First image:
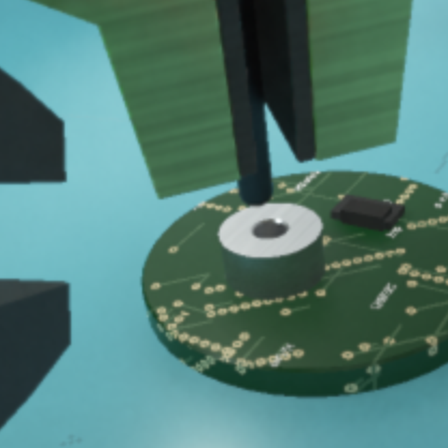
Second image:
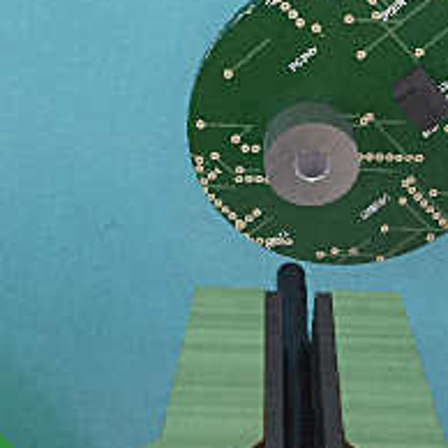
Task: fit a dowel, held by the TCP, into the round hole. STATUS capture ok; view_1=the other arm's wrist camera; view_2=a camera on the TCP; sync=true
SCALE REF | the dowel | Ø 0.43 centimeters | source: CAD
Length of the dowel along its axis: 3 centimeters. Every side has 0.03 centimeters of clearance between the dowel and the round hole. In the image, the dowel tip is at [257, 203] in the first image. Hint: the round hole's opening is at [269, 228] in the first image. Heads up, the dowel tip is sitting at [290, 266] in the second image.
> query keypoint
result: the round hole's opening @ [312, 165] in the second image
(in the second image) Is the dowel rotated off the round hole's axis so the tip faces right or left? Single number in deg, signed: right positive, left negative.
3
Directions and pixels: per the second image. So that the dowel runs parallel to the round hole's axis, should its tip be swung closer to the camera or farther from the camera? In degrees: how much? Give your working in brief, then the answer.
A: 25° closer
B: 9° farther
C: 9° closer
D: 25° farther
Tip at [290, 266]
20 mm back along its center line: [294, 388]
If it were straight, that would be at [299, 369]
The difference has a component of 19.3 px farther from the camera
At about 6.29 px/mm, that's 19.3 / 6.29 = 3.1 mm
Its tail end leans asin(3.1 / 20) = 9° that way, so its tip points closer to the camera
Answer: B
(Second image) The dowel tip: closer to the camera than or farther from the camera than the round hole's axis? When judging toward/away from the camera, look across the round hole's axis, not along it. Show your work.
The second image: tip at [290, 266], round hole at [312, 165]
The first image: tip at [257, 203], round hole at [269, 228]
Let g be the gap along the axis, d the offset away from the second image's camera, and s the offset to the right in the second image
s ≈ -5.0 mm
In the second image it looks 13.7 mm out along the axis: 0.51 g + 0.86 d + 0.03 s = 13.7
In the first image it looks 3.3 mm out along the axis: 0.86 g - 0.48 d + 0.18 s = 3.3
Solving: g = 10.4 mm, d = 9.9 mm
Answer: Farther
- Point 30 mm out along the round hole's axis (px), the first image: [244, 21]
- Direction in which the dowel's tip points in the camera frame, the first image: [0.15, 0.78, 0.61]
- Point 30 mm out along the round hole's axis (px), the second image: [333, 296]
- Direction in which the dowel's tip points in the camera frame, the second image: [-0.01, -0.54, 0.84]
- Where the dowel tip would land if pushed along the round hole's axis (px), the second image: [286, 224]
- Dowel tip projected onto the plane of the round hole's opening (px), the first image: [266, 274]
